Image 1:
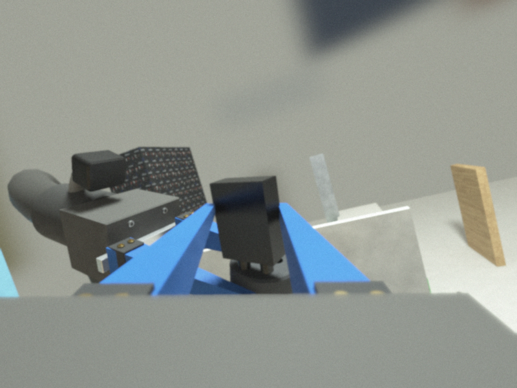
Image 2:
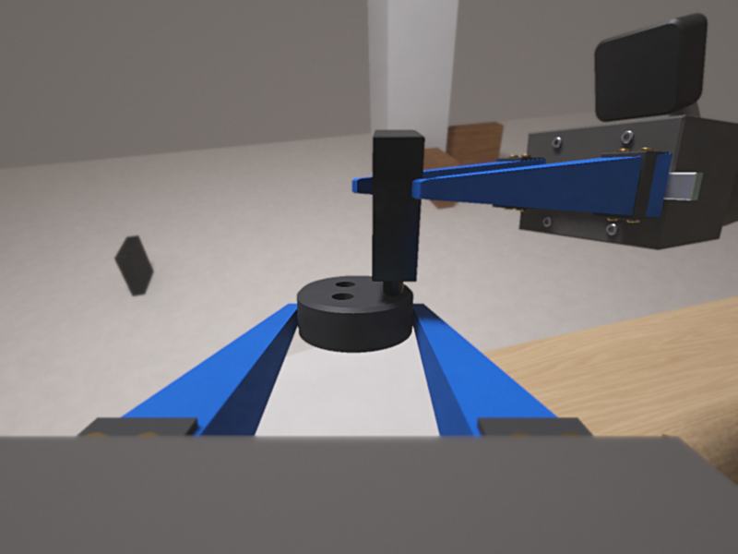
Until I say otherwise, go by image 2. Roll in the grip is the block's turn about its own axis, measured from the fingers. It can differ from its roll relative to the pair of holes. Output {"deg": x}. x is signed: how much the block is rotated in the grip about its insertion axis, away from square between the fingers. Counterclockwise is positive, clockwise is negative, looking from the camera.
{"deg": -31}
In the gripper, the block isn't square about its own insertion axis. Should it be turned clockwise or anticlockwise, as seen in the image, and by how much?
anticlockwise, 31°
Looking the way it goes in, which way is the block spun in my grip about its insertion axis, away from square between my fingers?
Clockwise
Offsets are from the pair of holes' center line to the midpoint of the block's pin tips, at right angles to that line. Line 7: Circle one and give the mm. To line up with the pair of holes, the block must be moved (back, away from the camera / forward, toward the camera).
Forward, toward the camera, 2.8 mm
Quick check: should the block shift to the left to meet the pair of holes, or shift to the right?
It should shift to the left.
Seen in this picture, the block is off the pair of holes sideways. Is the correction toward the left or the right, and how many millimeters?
Toward the left, 19.0 mm
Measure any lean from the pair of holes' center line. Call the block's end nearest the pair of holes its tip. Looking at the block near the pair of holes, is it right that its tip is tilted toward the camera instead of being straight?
No
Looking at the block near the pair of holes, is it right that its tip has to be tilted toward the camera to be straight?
Yes
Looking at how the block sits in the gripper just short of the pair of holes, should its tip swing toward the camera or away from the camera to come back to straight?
Its tip should swing 9° toward the camera.
